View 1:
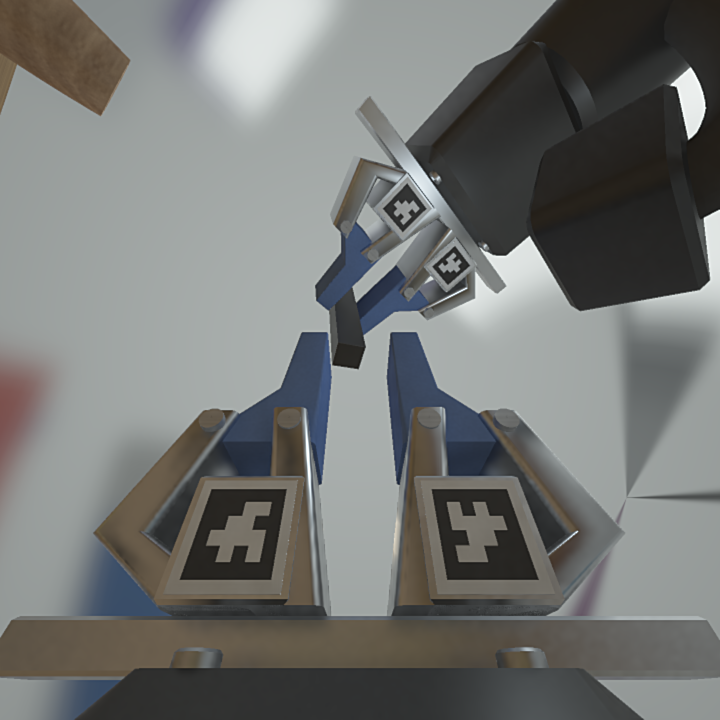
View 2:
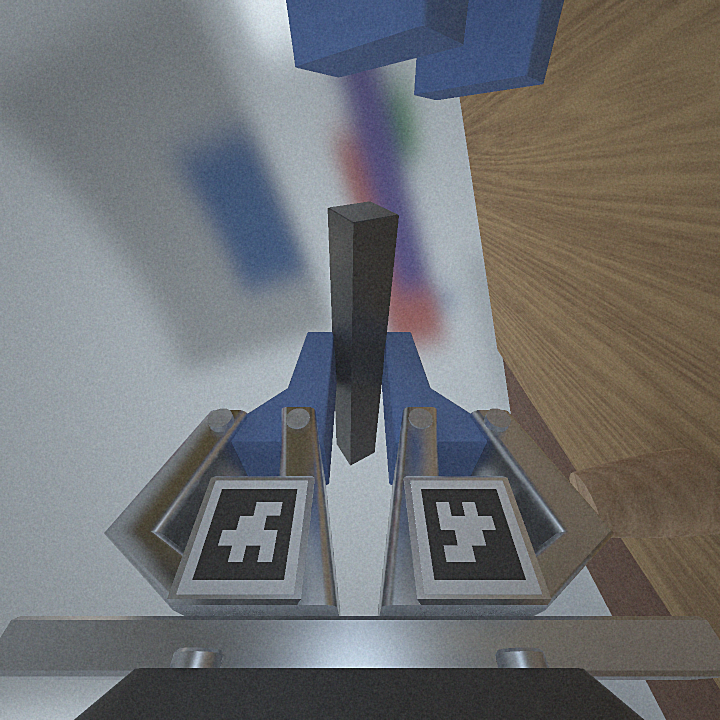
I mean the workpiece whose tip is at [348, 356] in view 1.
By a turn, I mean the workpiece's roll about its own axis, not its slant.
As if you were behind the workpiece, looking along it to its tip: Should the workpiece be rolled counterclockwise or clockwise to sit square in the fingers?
Counterclockwise
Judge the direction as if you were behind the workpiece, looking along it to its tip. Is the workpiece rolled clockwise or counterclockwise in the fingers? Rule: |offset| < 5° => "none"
Clockwise
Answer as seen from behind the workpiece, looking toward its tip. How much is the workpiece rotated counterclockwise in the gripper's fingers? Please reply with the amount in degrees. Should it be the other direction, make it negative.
-31.3
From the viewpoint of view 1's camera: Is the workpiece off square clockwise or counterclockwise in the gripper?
Counterclockwise
